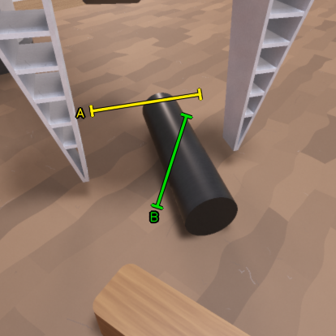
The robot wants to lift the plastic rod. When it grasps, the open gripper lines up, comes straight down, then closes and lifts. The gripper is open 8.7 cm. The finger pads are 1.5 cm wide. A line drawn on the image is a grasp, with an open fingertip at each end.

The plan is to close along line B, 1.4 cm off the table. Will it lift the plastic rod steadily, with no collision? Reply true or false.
false
